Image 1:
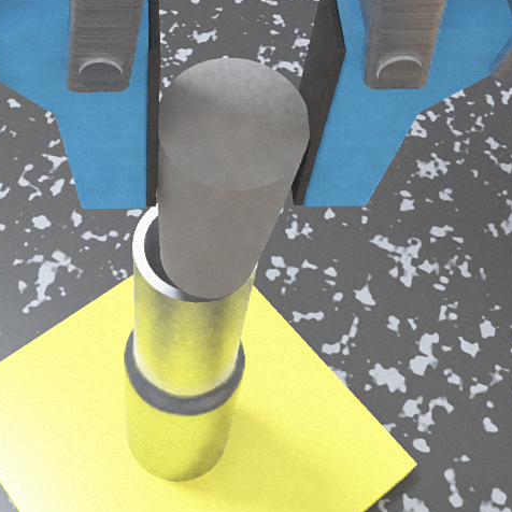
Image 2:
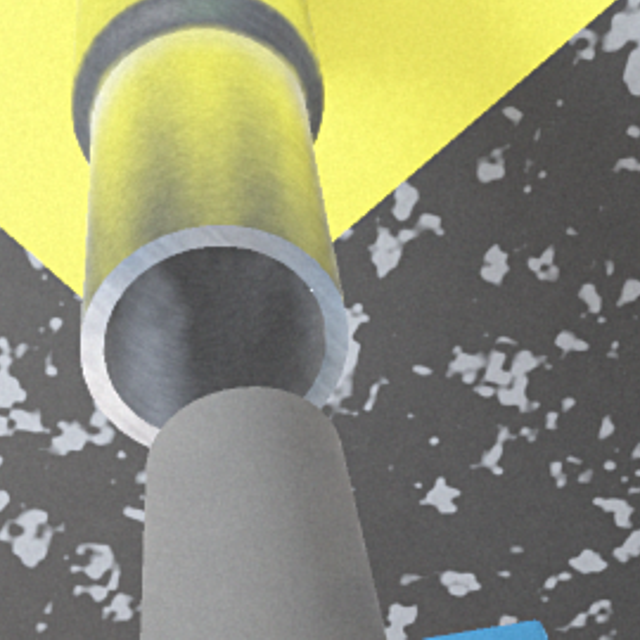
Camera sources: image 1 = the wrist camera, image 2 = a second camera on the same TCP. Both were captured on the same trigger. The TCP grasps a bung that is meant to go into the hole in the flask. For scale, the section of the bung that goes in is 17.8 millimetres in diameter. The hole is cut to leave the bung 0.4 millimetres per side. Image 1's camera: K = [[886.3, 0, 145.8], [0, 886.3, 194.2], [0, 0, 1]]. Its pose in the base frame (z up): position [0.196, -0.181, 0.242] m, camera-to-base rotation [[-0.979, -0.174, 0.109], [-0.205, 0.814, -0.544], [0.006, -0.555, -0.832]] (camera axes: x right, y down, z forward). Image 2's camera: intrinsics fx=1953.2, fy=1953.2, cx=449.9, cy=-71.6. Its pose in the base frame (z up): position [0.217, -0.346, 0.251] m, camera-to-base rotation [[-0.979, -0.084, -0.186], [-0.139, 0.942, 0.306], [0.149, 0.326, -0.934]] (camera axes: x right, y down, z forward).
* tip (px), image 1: (208, 252)
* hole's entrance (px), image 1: (196, 245)
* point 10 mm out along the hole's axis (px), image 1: (199, 215)
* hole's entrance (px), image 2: (215, 344)
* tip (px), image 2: (244, 464)
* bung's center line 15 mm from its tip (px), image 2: (258, 603)
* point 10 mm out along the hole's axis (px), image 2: (220, 411)
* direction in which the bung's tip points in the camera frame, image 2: [-0.16, -0.44, 0.88]
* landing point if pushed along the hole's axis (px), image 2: (239, 406)
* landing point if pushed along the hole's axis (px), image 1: (205, 277)
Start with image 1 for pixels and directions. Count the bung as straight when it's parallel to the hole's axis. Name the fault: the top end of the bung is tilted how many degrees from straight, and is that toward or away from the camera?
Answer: 7 degrees toward the camera
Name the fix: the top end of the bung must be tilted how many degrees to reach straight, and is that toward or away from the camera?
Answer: 7 degrees away from the camera
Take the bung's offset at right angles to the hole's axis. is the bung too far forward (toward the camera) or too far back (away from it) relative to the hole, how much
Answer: too far forward, 6 mm
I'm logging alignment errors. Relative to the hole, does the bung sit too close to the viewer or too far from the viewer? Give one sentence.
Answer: It sits too close to the viewer.
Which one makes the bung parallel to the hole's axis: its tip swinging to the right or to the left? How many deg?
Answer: right, 1°
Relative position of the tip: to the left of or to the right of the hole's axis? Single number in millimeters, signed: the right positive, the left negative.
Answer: 2
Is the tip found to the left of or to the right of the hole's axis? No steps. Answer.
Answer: right
